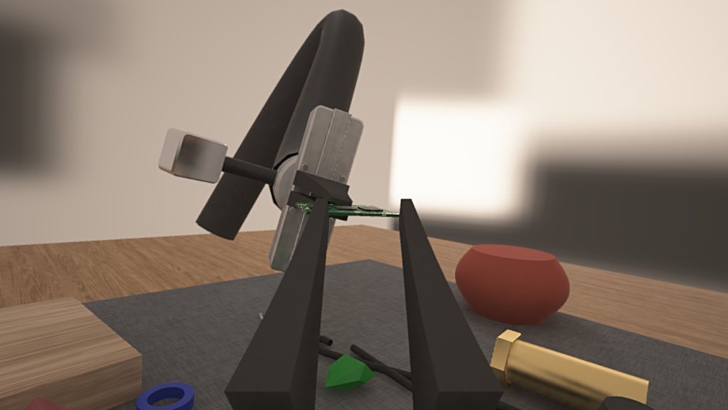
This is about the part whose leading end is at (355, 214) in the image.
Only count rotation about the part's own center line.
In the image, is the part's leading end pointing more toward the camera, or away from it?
Toward
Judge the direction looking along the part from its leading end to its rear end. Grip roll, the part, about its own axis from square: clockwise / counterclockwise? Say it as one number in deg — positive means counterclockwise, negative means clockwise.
13
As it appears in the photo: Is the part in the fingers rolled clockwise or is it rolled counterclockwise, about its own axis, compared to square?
Counterclockwise
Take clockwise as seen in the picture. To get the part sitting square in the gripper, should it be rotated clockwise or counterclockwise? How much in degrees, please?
13° clockwise
